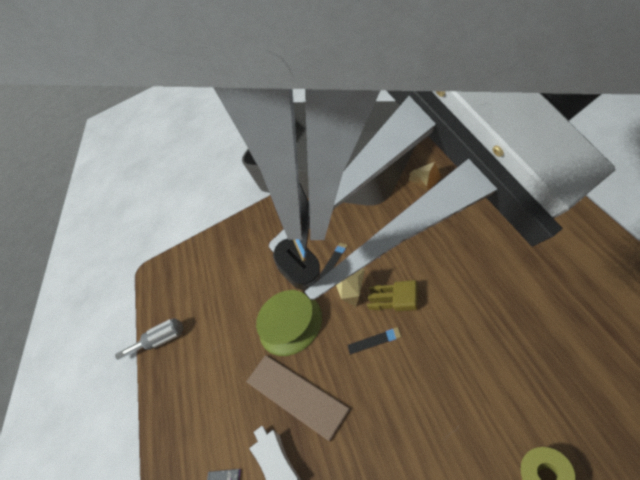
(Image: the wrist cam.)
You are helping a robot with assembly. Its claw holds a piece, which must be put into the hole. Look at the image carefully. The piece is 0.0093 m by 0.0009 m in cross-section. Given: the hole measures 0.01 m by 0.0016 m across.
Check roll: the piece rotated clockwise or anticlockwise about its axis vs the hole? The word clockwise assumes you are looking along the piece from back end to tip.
Clockwise
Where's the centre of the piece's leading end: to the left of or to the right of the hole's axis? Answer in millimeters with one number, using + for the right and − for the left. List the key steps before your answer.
Tip at [299, 250], hole at [296, 258]
Gap along the axis ≈ 7.5 mm
Pushed straight in, it lands at [300, 255]
Its miss has a component of 3.4 px to the right
Scale that way ≈ 2.51 px/mm
Offset = 3.4 / 2.51 = 1.4 mm
Answer: 1.4
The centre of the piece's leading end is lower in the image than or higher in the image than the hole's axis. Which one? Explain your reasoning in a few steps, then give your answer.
Tip at [299, 250], hole at [296, 258]
Gap along the axis ≈ 7.5 mm
Pushed straight in, it lands at [300, 255]
Its miss has a component of 3.5 px toward the top of the picture
Scale that way ≈ 2.45 px/mm
Offset = 3.5 / 2.45 = 1.4 mm
Answer: Higher
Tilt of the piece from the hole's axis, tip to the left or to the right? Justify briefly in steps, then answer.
Tip at [299, 250]
30 mm back along its center line: [303, 216]
If it were straight, that would be at [295, 229]
The difference has a component of 7.4 px to the right
At about 3.09 px/mm, that's 7.4 / 3.09 = 2.4 mm
Its back end leans asin(2.4 / 30) = 5° that way, so its tip points to the left
Answer: Left
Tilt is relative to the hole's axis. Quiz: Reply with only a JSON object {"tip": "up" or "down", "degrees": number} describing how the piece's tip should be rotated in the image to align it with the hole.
{"tip": "up", "degrees": 9}
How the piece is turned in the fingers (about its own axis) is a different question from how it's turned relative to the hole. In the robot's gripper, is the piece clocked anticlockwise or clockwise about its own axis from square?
Anticlockwise
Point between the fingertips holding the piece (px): [306, 234]
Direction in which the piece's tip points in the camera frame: [-0.08, 0.40, 0.92]
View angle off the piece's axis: 22 degrees
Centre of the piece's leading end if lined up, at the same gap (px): [295, 254]
